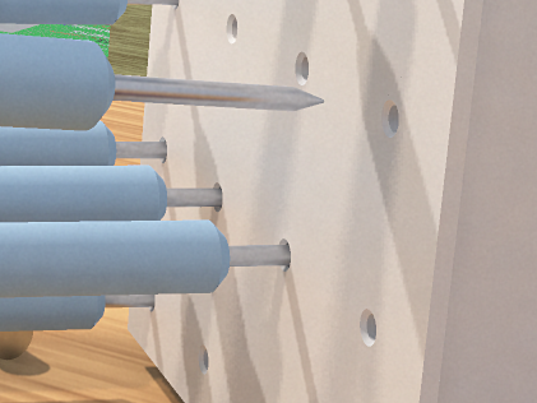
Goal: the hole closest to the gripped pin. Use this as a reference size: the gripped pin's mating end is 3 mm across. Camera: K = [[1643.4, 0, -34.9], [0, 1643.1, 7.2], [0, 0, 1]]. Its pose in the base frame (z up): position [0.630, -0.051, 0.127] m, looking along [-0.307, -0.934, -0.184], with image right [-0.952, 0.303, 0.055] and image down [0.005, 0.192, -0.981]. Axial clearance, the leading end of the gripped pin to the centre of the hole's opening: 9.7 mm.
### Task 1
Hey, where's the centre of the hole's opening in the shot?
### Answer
x=390, y=118
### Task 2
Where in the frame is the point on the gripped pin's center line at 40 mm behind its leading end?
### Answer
x=37, y=82
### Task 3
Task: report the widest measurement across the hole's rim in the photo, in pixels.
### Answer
27 px
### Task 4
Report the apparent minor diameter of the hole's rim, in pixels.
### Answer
13 px
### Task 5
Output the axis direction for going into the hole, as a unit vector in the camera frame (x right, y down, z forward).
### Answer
[0.98, 0.02, 0.21]
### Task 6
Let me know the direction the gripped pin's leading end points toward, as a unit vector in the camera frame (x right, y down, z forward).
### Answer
[0.90, 0.08, 0.43]
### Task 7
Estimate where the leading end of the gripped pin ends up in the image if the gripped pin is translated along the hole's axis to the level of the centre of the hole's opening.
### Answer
x=396, y=101
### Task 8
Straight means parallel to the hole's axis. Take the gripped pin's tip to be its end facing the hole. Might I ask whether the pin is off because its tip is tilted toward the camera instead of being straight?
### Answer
No
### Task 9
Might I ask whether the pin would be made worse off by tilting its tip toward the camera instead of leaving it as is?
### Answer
No
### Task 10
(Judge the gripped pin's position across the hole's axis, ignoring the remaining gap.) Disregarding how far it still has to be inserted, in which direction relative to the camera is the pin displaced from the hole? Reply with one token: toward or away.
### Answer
toward
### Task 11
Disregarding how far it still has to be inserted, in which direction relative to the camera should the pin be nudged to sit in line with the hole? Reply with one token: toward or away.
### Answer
away
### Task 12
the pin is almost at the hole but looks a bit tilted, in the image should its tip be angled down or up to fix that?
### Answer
its tip should be angled up.
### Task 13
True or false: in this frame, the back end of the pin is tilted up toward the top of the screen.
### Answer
True
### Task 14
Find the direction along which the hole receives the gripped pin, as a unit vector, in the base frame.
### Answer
[-0.99, 0.10, 0.00]
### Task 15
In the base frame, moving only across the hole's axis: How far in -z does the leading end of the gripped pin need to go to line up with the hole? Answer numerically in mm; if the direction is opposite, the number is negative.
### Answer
2.5
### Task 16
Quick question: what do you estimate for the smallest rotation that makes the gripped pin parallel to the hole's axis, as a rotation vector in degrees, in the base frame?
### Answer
[1, 6, -13]
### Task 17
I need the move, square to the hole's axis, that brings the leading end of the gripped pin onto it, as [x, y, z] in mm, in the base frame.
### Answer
[-0.1, -1.1, -2.5]
